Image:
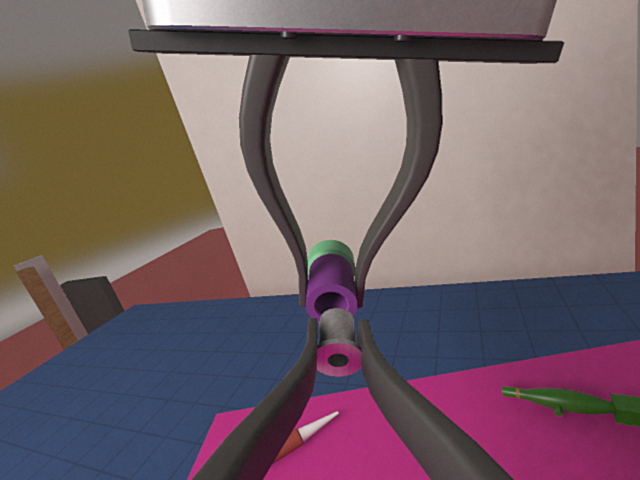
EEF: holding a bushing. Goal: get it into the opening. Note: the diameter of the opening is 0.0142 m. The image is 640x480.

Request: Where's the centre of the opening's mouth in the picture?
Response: [331, 305]
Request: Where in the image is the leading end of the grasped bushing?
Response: [336, 320]
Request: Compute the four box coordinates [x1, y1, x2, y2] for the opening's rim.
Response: [315, 292, 347, 318]
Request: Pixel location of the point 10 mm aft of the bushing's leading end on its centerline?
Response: [337, 340]
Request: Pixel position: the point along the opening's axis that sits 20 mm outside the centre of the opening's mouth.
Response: [331, 338]
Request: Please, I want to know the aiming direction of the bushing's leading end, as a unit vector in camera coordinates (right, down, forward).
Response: [0.02, -0.54, 0.84]
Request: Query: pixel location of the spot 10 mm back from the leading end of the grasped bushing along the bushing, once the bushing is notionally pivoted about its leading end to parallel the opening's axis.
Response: [337, 338]
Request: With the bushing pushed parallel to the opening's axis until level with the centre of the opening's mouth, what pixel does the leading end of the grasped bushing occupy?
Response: [336, 300]
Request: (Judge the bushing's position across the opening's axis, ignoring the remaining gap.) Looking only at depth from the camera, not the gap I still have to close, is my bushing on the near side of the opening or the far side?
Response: It's on the near side.
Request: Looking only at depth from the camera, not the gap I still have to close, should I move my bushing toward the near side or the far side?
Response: Toward the far side.
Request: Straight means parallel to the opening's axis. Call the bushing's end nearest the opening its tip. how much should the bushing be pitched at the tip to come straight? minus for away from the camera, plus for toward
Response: -6.6°
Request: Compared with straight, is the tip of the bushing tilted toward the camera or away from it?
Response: The tip is tilted 6.6° toward the camera.
